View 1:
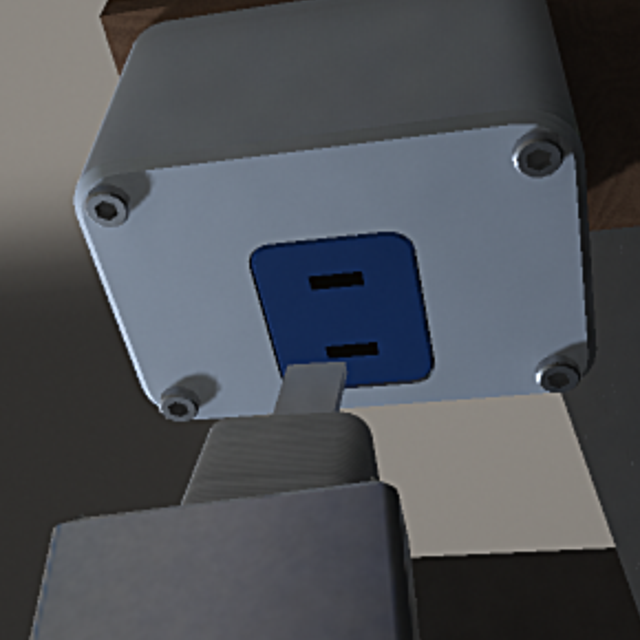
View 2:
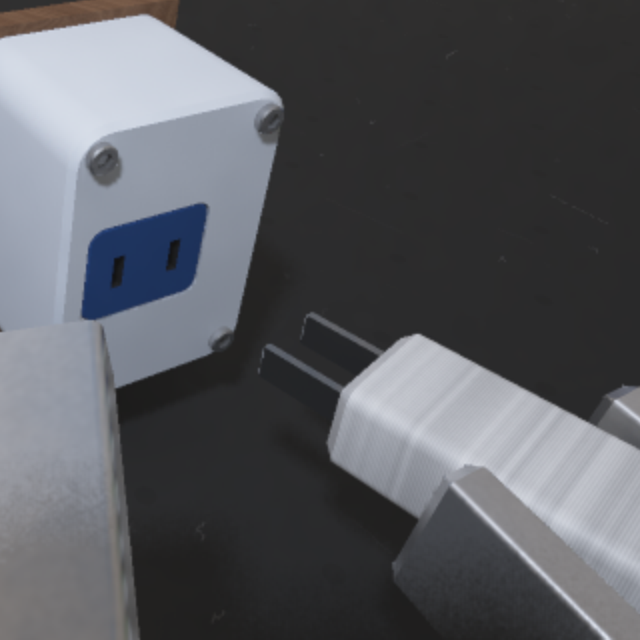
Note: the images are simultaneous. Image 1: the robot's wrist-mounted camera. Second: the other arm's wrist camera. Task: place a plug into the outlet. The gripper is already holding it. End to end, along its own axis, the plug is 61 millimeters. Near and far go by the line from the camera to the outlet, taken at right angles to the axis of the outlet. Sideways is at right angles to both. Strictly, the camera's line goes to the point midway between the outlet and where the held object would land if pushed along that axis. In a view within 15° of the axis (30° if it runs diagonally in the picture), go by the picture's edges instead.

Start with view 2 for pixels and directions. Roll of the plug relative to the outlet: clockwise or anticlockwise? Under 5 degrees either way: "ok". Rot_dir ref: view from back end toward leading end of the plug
ok
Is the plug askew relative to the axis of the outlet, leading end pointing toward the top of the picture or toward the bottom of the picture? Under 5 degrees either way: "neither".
down
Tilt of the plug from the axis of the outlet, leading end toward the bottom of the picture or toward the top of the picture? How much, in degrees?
down, 12 degrees
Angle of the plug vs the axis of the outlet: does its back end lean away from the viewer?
yes
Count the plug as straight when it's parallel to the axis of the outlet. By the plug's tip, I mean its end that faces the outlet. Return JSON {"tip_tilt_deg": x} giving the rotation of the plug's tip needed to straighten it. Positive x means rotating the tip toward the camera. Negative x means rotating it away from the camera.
{"tip_tilt_deg": -8}
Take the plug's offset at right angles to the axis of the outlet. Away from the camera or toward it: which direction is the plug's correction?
Toward the camera.
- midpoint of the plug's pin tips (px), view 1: (327, 417)
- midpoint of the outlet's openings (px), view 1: (344, 316)
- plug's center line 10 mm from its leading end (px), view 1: (314, 472)
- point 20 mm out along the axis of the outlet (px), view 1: (338, 428)
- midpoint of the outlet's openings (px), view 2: (145, 263)
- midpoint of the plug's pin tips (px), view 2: (283, 342)
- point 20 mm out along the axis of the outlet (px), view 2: (211, 328)
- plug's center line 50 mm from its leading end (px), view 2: (600, 529)
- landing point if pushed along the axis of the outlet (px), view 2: (187, 254)
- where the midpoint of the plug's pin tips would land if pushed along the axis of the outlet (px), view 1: (337, 259)
